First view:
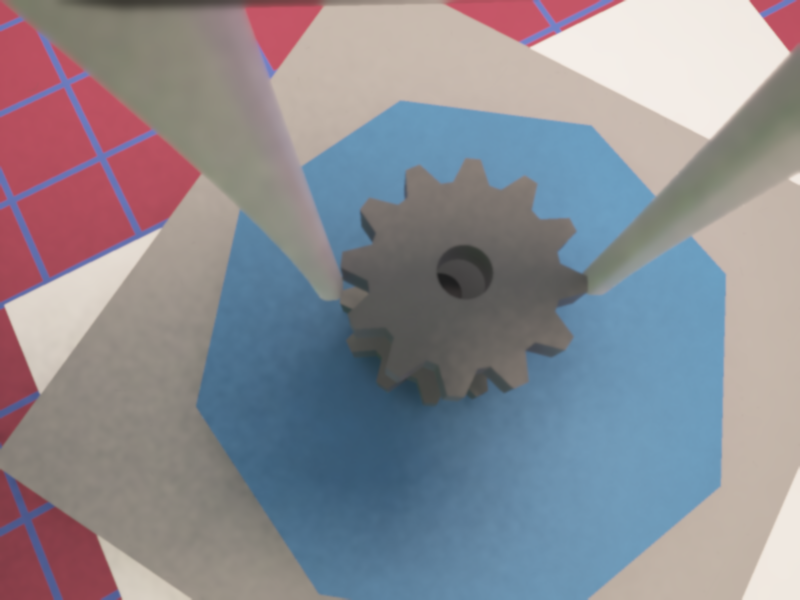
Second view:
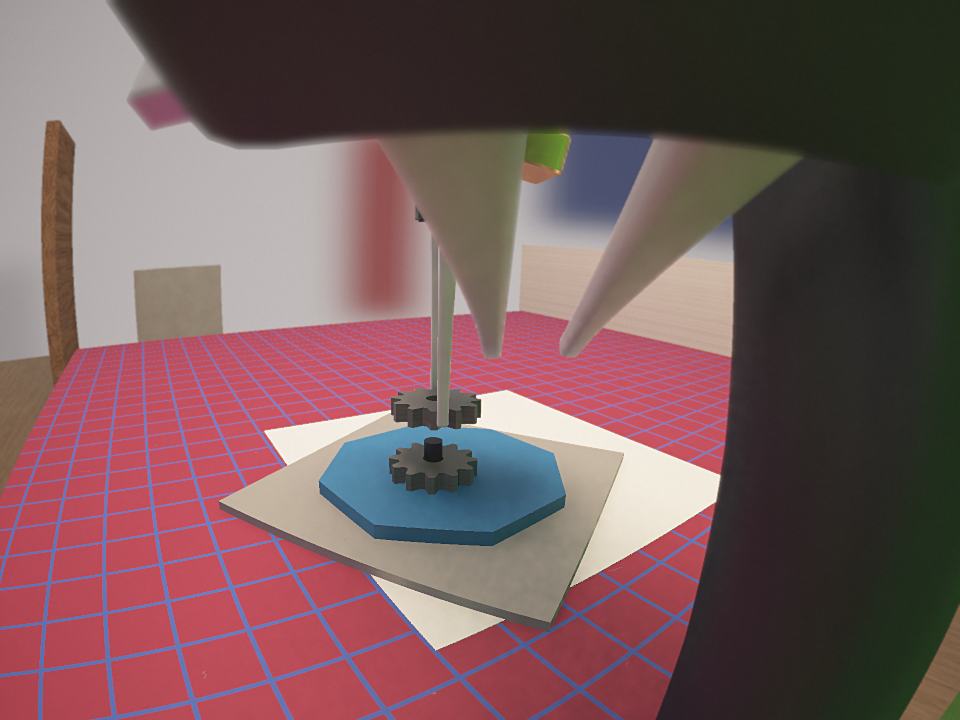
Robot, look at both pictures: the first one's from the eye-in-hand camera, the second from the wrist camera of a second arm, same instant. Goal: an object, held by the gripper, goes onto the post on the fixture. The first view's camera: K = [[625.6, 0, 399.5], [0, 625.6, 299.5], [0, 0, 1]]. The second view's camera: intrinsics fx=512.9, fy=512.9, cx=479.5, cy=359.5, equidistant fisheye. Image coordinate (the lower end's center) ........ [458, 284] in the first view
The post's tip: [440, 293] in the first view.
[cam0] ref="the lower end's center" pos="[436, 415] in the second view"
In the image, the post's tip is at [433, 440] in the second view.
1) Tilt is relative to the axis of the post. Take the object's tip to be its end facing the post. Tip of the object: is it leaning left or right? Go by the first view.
Left.
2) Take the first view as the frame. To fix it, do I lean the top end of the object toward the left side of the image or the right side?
Left side
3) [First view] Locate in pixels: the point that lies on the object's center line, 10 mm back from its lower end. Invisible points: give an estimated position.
[463, 273]
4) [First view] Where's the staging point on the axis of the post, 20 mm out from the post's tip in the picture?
[445, 273]
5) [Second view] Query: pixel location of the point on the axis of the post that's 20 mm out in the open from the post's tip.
[433, 411]
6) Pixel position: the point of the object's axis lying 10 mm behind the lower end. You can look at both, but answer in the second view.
[436, 400]
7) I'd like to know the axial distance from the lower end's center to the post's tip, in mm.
15.8 mm
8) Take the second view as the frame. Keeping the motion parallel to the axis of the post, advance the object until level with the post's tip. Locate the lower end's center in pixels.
[435, 438]
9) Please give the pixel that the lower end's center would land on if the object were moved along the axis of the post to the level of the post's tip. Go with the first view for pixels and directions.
[453, 299]
